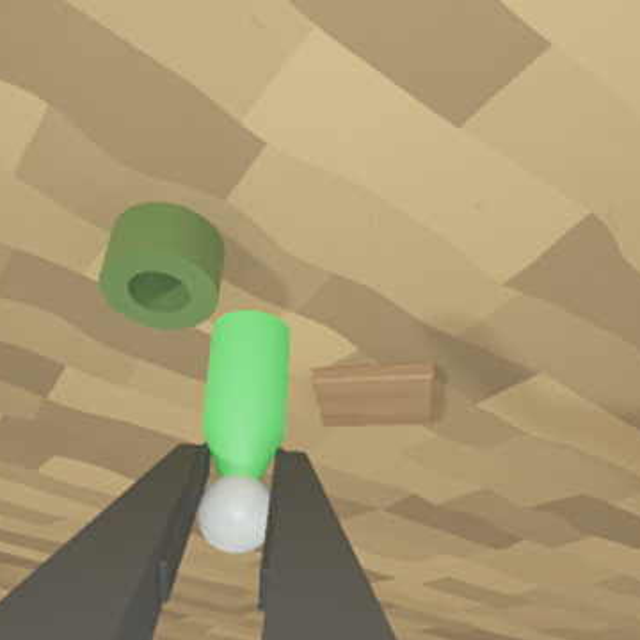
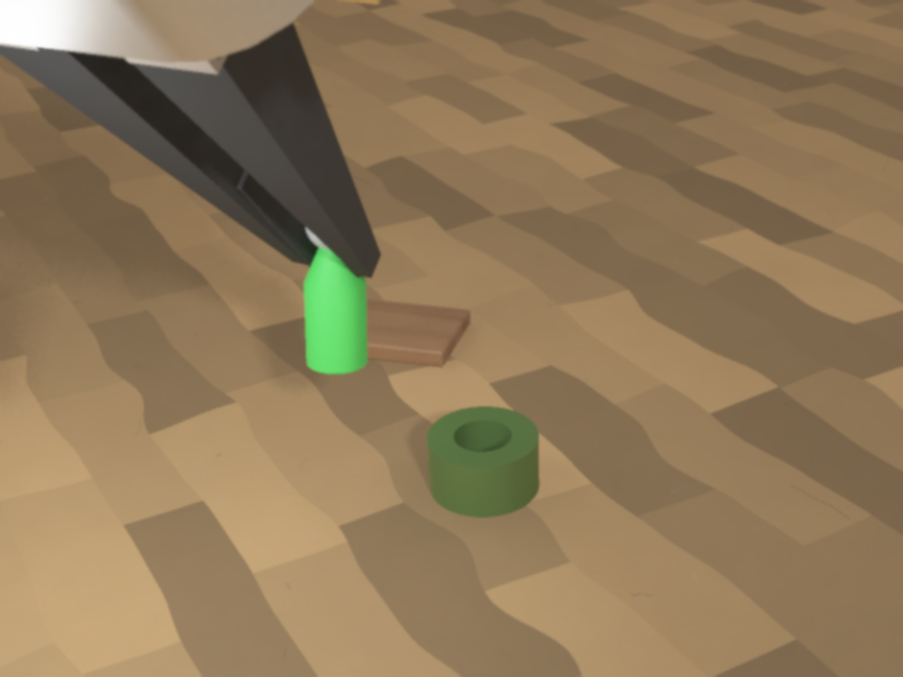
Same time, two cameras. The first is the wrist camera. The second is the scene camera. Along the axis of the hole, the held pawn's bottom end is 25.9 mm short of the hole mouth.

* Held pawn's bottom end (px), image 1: [252, 329]
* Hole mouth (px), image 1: [158, 292]
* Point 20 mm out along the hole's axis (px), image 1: [143, 367]
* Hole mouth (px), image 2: [482, 435]
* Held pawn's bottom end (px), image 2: [337, 363]
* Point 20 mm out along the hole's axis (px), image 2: [480, 362]
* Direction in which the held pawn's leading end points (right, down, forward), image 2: [-0.01, 0.93, 0.37]
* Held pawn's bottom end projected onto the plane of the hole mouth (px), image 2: [346, 461]
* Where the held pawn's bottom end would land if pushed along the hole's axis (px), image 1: [264, 221]
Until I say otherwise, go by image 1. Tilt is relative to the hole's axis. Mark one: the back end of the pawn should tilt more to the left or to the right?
left
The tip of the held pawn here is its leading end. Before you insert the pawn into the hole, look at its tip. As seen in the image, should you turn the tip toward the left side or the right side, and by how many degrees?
The right side, 2 degrees
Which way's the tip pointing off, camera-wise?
Toward the camera.
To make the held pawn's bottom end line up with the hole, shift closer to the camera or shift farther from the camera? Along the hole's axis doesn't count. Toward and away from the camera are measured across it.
Farther
